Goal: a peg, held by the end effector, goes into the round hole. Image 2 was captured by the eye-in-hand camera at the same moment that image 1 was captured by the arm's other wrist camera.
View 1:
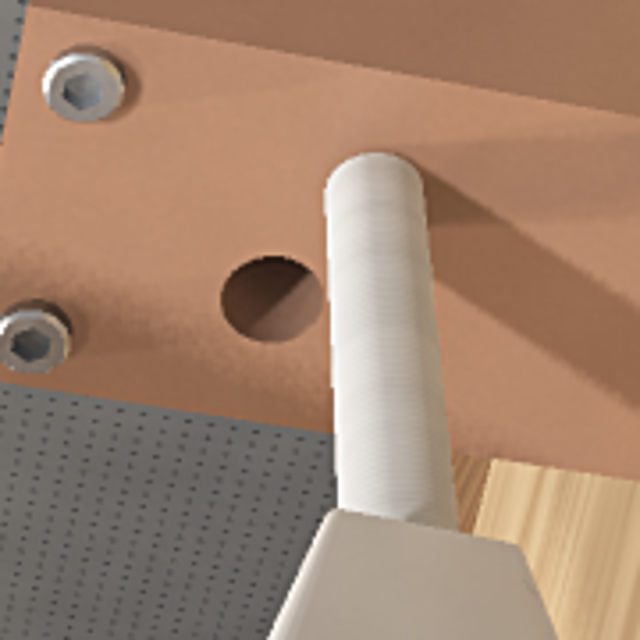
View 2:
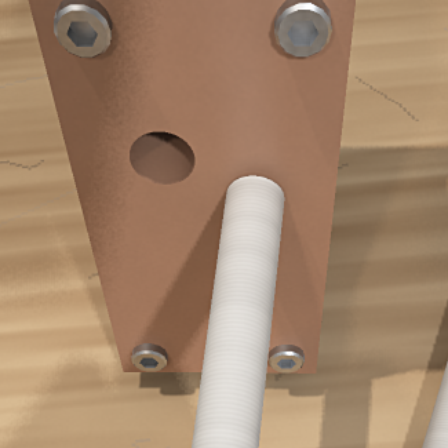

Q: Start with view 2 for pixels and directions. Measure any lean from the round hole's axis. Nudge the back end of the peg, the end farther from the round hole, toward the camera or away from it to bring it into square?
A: Toward the camera

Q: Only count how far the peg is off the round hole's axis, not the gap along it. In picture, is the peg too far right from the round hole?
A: Yes

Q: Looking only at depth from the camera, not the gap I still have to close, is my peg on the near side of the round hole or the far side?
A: It's on the far side.

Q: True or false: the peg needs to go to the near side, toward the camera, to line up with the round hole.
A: True

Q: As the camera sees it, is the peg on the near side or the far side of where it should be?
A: the far side

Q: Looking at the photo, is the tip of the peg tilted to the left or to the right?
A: To the right.

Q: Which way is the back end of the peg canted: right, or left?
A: It's canted left.

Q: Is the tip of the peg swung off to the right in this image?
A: Yes.
